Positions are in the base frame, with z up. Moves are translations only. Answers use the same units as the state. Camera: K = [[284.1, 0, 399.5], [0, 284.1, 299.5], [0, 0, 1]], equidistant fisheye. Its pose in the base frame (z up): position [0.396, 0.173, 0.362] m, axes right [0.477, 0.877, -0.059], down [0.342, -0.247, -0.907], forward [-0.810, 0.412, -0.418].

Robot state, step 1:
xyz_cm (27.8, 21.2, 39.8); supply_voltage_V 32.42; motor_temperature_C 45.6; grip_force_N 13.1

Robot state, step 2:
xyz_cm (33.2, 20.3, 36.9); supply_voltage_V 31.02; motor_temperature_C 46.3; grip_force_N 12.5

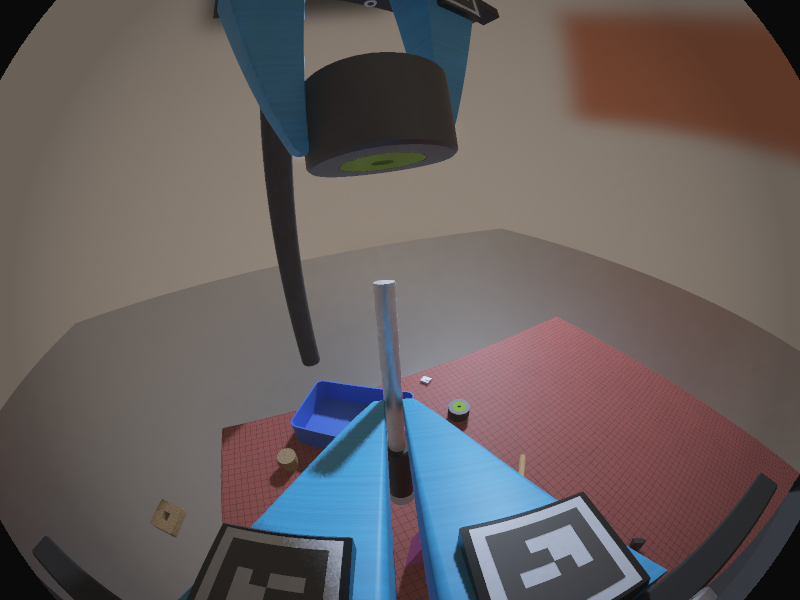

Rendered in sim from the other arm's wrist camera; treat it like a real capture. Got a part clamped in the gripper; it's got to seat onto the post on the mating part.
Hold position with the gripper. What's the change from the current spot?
(0.0, 0.0, 0.0)
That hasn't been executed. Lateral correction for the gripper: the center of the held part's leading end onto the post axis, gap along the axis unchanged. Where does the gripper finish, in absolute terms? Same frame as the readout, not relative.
(33.3, 20.1, 36.9)
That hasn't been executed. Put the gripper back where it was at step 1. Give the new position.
(27.8, 21.2, 39.8)
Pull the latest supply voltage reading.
31.02 V
